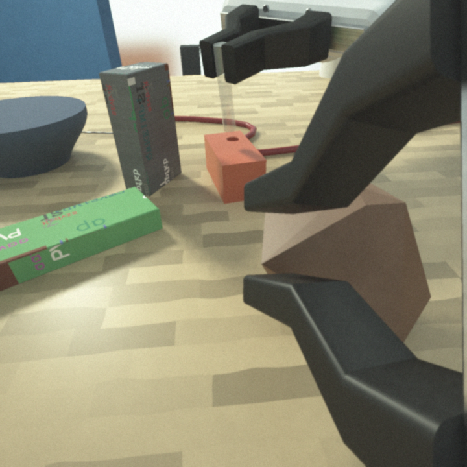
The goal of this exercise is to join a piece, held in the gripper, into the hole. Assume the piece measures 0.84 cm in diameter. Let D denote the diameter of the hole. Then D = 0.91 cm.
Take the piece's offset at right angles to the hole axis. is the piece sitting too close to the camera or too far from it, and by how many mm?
too close to the camera, 12.3 mm

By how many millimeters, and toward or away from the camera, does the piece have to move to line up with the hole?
12.3 mm away from the camera.

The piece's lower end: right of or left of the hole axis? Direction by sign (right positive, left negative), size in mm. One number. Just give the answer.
-2.1

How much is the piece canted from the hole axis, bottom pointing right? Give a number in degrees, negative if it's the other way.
4.2

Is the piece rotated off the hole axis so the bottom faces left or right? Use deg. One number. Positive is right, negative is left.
4.2

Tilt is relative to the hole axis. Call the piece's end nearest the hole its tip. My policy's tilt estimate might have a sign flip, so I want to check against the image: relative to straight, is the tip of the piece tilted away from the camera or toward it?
The tip is tilted away from the camera.

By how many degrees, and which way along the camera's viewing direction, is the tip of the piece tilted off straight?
10.3° away from the camera
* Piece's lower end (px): (229,129)
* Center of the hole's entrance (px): (233,138)
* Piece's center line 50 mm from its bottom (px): (221,50)
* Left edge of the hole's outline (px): (226,139)
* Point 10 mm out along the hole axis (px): (232,125)
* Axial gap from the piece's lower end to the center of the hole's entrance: 10.7 mm
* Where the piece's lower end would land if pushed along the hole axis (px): (230,145)
